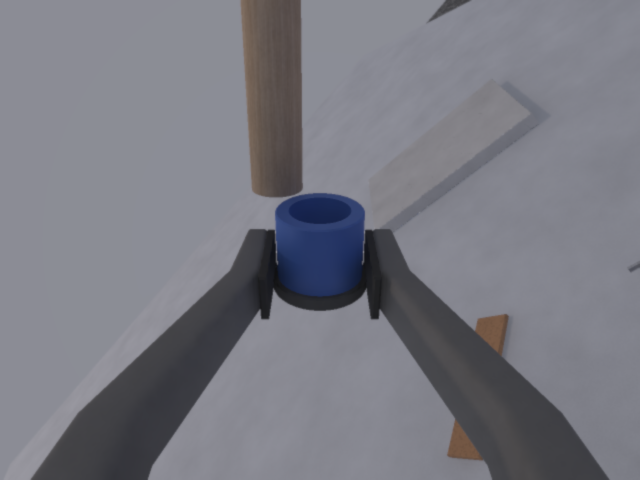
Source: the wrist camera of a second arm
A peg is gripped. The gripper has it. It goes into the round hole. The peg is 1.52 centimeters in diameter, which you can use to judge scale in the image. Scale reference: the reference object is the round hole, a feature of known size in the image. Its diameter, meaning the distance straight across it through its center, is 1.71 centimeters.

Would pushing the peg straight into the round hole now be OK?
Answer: No. Shift the peg 12 mm right and 16 mm to the near side. Then guide it straight in.

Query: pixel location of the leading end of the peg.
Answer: (277, 188)

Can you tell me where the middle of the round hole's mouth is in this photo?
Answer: (319, 210)

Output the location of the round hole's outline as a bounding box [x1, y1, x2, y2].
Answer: [288, 197, 351, 223]

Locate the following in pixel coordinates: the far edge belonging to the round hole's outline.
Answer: (318, 197)

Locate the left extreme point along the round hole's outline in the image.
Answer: (288, 210)

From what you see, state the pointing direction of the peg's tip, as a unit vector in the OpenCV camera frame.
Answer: [-0.01, 0.89, 0.45]

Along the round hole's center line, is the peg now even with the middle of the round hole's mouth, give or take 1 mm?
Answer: yes

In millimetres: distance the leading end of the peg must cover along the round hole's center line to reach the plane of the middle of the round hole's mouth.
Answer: 0 mm

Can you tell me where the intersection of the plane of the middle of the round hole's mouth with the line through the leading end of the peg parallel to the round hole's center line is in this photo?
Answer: (277, 189)

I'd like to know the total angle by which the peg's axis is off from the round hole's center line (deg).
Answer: 1
